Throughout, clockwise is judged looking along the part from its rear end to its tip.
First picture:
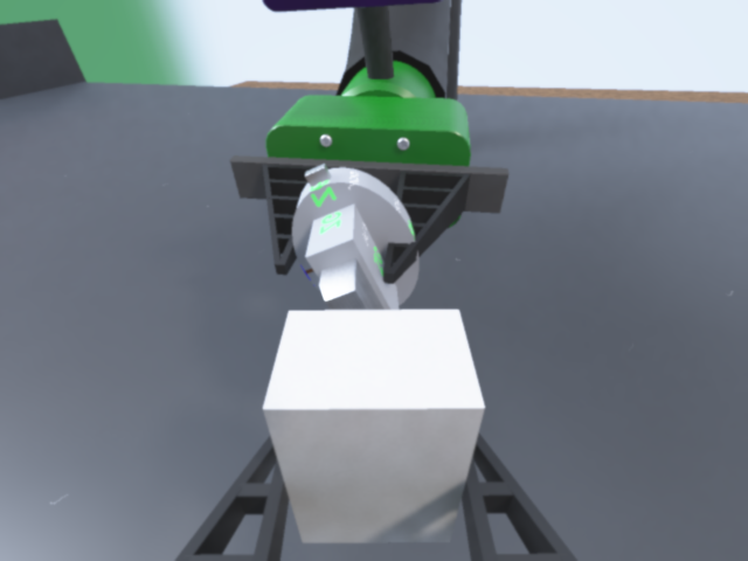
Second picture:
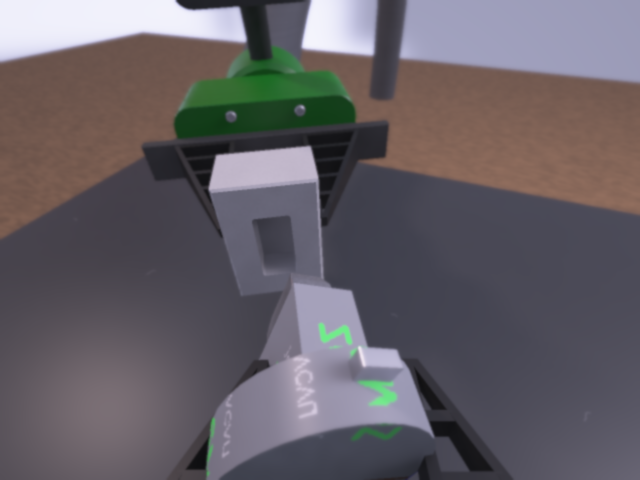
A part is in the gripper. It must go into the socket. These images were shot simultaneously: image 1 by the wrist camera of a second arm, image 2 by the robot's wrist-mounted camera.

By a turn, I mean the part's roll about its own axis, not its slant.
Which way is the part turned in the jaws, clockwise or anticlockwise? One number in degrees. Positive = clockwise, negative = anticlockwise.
23.2

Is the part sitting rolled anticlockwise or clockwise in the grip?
Clockwise
